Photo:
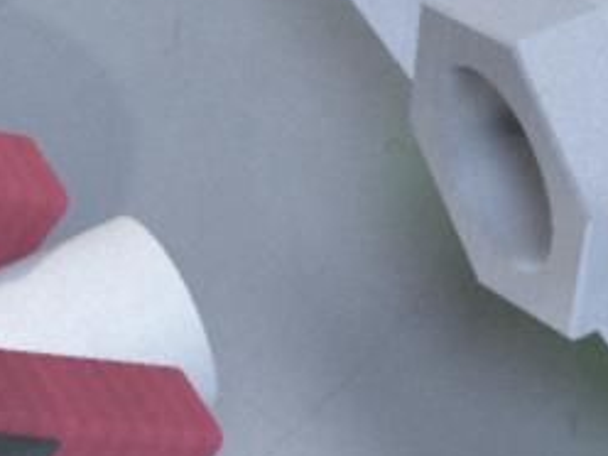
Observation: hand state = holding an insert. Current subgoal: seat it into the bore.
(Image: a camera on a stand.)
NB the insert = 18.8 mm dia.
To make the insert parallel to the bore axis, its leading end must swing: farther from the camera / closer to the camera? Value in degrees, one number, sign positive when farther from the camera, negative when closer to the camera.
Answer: -1

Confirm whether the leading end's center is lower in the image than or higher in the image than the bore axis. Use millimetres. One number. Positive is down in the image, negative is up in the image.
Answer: +1.0

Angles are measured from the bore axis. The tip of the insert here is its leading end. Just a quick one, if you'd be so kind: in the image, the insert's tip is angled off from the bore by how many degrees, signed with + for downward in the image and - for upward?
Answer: -2°

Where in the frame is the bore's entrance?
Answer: [494, 169]

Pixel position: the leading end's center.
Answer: [161, 317]

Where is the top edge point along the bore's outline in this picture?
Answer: [452, 67]

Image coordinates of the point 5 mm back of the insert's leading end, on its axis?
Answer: [110, 340]

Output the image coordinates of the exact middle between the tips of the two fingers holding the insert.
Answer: [63, 363]

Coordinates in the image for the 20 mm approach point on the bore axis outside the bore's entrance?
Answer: [295, 250]

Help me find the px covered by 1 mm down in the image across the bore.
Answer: 11.3

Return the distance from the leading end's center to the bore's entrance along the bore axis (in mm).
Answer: 32.9 mm

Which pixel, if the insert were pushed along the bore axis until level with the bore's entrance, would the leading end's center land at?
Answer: [490, 183]

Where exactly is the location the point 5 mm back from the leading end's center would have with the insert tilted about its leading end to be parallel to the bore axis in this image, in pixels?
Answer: [109, 338]
